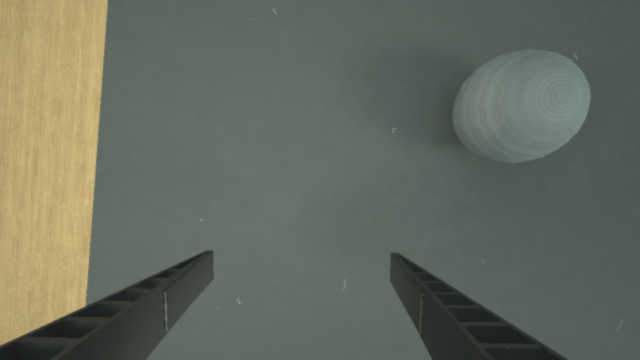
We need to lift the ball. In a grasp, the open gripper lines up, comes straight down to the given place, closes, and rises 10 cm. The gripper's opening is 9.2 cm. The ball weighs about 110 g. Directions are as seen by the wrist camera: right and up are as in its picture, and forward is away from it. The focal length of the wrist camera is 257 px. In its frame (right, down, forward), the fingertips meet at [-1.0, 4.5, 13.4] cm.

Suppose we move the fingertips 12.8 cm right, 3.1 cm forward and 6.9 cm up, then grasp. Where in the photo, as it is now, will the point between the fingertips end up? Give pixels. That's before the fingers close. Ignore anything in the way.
[505, 142]

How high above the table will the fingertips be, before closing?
4.0 cm

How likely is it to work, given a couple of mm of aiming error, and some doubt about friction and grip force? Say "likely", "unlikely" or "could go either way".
could go either way

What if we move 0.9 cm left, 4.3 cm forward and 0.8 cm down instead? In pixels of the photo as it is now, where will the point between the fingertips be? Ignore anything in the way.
[293, 256]

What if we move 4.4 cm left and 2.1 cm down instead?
[216, 306]
